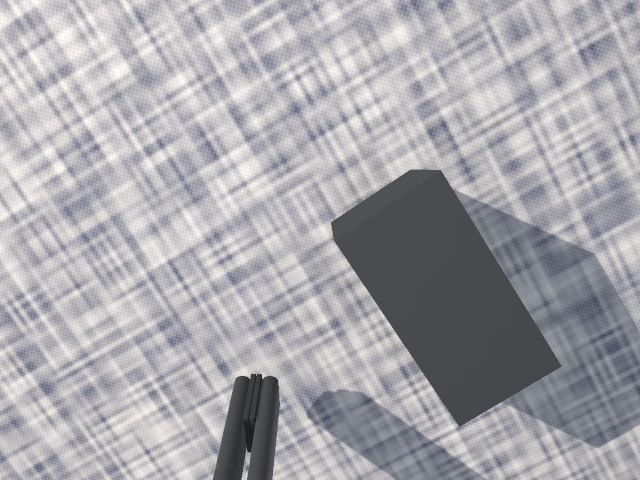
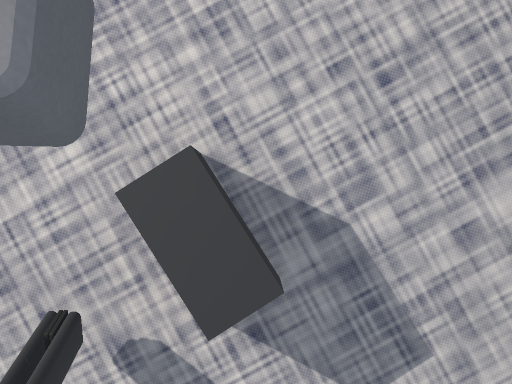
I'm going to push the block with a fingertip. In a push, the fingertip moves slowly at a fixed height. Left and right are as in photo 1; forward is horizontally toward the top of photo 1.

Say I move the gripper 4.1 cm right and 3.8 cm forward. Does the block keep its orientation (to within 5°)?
No
